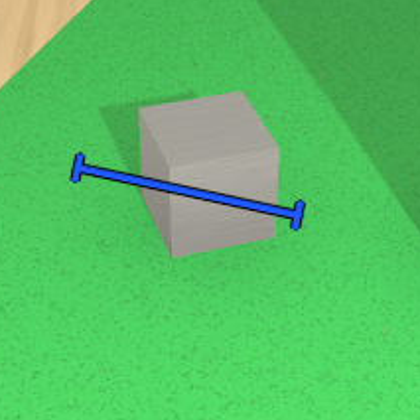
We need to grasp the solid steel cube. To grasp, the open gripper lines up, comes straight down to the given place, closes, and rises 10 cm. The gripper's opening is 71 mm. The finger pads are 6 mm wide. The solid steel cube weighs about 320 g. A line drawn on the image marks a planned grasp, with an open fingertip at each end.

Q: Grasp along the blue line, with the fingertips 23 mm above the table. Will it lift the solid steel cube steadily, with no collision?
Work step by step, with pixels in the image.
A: Open fingertips: (77, 167) and (297, 215)
Way in: clear.
The fingers overlap it by 11 mm from their tips.
They meet a corner or a slope.
That's too steep for friction to hold.
Answer: No.
